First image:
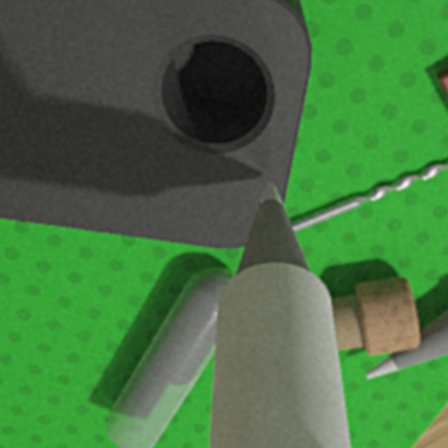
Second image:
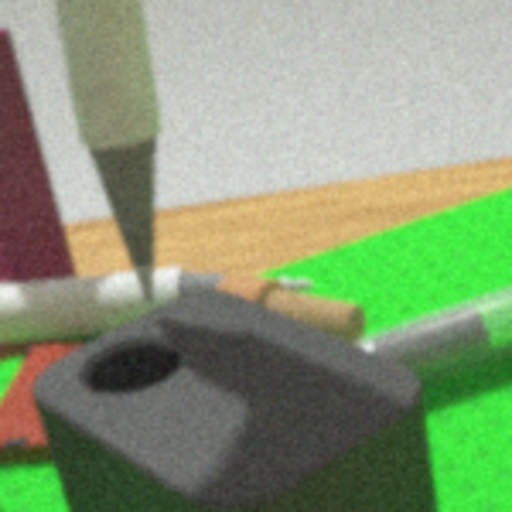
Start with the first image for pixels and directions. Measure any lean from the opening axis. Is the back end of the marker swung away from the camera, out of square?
Yes
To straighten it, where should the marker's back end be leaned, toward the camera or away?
It should be leaned toward the camera.
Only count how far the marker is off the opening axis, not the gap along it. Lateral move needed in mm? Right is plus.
-11.5 mm
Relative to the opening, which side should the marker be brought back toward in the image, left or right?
Left
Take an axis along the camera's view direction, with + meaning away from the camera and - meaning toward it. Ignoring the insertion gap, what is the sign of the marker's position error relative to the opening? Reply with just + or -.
+
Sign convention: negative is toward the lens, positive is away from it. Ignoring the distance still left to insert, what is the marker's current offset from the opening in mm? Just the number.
16.3
